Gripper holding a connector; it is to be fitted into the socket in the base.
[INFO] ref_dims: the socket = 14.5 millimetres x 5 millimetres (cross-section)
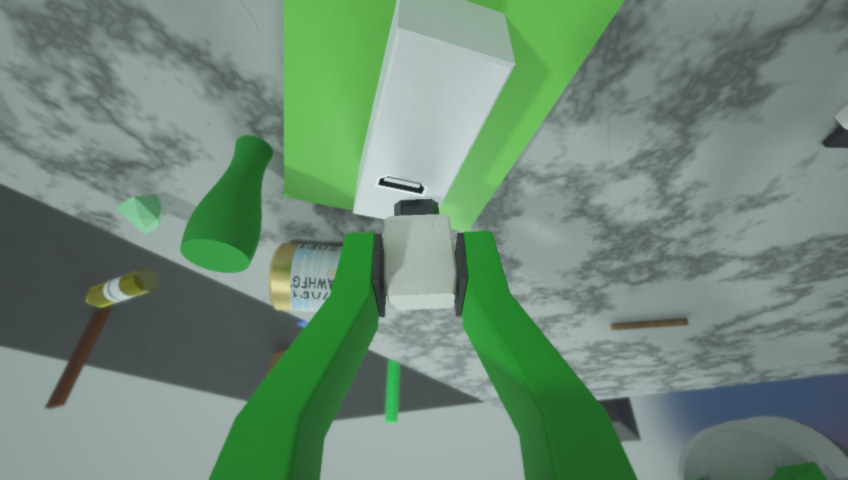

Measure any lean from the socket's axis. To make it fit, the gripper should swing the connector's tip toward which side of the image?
Right

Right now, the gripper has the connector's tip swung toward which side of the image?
Left

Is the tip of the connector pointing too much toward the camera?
No

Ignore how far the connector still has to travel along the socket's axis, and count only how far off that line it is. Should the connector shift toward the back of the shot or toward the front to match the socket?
Toward the front

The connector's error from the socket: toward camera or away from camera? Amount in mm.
Away from camera, 5 mm.

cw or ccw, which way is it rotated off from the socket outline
ccw

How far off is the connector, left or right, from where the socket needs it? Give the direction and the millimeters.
5 mm right

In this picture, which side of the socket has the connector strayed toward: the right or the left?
It has strayed toward the right.

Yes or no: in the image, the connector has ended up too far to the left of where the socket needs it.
No
